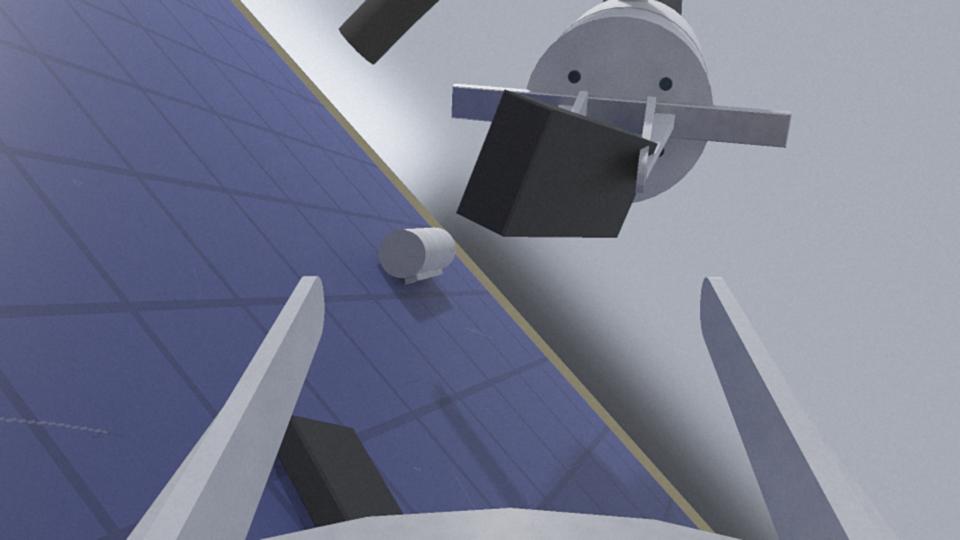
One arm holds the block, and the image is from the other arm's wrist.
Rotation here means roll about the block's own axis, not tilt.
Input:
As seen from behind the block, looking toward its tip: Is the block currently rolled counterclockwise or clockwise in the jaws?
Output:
counterclockwise
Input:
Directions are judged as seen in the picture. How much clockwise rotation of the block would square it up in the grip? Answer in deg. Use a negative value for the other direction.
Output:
-18
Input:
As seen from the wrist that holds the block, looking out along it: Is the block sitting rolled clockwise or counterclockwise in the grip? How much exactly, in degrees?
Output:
counterclockwise, 18°
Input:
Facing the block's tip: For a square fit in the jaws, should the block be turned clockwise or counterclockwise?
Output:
counterclockwise
